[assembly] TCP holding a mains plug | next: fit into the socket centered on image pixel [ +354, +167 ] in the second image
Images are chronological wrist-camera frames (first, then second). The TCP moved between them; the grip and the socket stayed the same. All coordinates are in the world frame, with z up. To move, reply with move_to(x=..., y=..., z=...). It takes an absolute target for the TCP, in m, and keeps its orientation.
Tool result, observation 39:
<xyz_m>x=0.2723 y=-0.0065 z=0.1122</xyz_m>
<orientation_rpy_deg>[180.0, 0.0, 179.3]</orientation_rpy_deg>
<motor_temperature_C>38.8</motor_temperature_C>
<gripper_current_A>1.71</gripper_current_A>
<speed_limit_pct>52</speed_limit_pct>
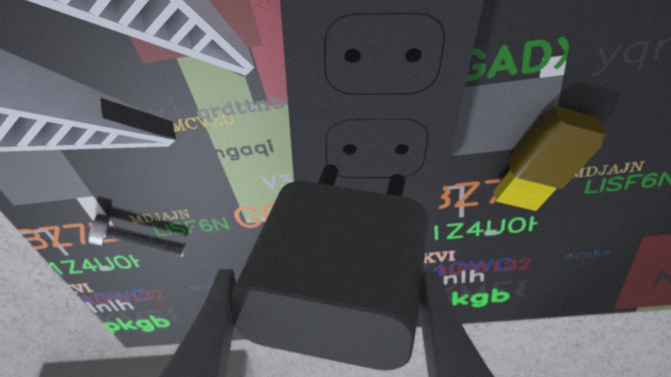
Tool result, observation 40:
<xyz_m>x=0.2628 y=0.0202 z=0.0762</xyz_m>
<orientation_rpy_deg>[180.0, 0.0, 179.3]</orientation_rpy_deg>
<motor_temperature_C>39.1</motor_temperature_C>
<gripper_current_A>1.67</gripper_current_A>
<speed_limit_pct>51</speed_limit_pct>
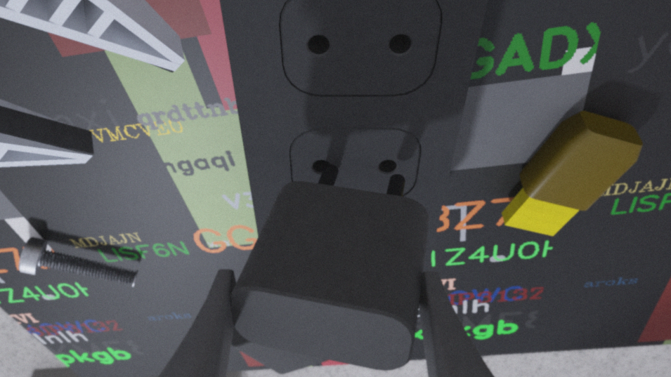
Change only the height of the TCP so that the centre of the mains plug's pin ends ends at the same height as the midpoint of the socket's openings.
move_to(x=0.2628, y=0.0202, z=0.0736)
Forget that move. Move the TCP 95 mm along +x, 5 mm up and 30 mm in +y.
move_to(x=0.3578, y=0.0502, z=0.0812)
